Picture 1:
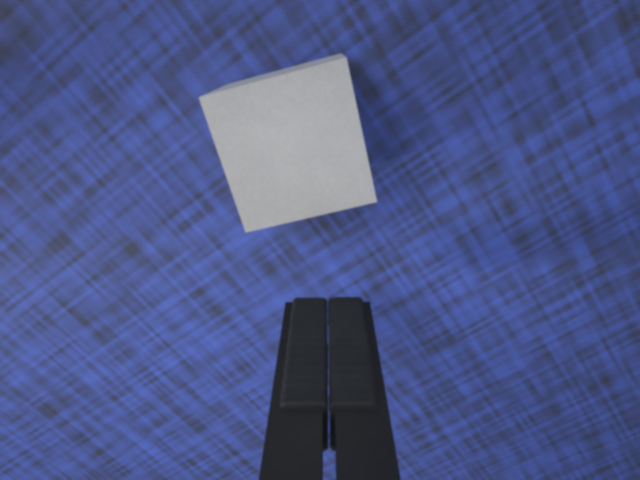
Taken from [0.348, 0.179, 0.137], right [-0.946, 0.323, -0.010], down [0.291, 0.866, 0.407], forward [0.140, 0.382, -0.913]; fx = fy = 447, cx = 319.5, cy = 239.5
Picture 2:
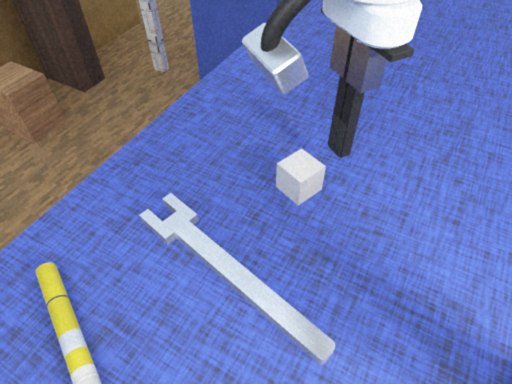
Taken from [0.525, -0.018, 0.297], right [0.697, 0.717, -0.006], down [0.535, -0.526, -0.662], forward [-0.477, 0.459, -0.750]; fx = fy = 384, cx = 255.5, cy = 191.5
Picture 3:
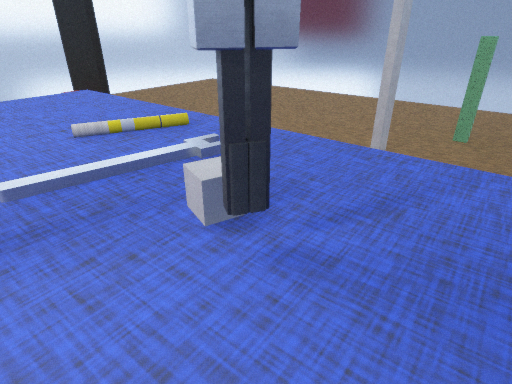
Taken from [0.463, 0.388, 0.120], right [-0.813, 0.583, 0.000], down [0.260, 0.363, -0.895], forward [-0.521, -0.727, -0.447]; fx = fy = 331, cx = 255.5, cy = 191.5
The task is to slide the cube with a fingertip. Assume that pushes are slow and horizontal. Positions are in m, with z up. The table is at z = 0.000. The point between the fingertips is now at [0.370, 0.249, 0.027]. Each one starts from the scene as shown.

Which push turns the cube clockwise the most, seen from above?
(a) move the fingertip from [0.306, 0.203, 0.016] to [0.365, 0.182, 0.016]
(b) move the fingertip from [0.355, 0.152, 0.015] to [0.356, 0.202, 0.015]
(b)

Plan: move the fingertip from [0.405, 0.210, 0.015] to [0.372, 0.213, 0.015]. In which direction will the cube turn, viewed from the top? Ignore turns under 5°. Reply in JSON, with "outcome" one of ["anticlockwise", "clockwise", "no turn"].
{"outcome": "anticlockwise"}

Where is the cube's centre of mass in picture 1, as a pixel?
[296, 137]

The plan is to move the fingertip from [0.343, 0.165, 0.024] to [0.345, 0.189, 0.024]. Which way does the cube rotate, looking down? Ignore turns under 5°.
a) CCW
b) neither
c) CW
c

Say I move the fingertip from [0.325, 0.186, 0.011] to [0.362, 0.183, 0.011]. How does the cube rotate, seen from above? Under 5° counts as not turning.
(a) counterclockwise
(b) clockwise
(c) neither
a
